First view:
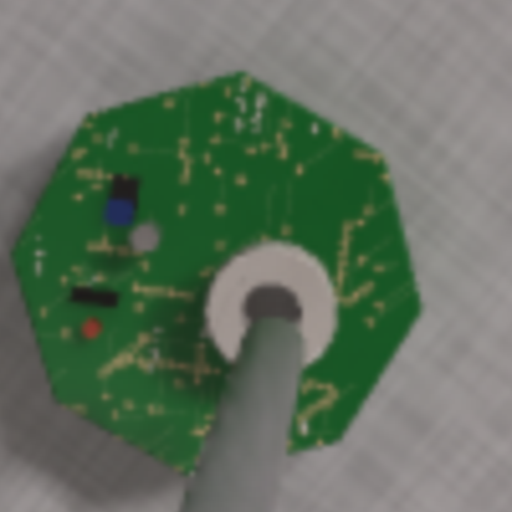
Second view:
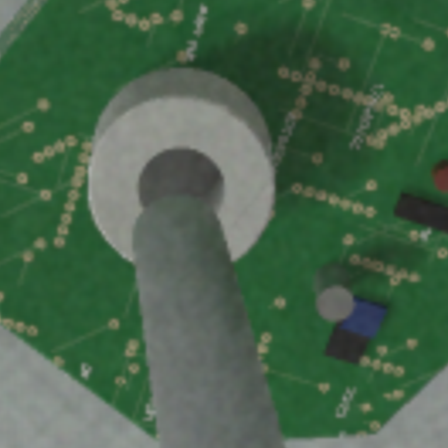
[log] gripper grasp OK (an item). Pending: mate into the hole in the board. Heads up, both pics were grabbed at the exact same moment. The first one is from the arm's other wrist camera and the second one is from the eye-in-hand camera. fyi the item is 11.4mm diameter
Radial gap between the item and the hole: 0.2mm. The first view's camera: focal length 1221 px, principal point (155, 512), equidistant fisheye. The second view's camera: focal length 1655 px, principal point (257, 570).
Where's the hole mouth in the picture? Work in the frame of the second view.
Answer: (181, 190)

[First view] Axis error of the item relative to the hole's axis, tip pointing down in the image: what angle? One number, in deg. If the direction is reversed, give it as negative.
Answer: -4.7

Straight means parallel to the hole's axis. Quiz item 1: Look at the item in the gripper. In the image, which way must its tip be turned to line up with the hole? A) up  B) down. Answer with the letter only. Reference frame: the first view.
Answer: B

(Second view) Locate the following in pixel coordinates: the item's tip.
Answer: (178, 239)

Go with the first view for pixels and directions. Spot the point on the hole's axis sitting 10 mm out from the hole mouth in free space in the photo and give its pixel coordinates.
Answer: (270, 322)

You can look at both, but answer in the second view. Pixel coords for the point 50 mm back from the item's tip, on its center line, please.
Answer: (212, 406)

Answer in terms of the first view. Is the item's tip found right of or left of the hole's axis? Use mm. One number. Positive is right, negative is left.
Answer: 1

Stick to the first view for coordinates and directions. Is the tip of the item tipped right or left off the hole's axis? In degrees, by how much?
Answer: Right, 3.6°

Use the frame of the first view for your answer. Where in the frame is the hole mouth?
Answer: (271, 313)

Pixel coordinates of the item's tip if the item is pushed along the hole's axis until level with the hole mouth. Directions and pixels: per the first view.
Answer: (274, 323)

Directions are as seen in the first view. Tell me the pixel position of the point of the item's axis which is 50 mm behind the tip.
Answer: (244, 448)

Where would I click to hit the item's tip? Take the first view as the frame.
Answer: (273, 347)

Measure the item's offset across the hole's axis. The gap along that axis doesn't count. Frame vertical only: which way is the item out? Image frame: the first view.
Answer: Toward the bottom

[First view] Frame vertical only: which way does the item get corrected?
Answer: Toward the top

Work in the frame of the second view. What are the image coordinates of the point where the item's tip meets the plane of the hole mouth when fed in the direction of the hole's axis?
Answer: (179, 174)

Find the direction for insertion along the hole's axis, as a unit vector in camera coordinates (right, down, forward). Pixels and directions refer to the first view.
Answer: [0.11, -0.33, 0.94]

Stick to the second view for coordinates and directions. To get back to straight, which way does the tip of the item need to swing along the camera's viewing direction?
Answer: Toward the camera
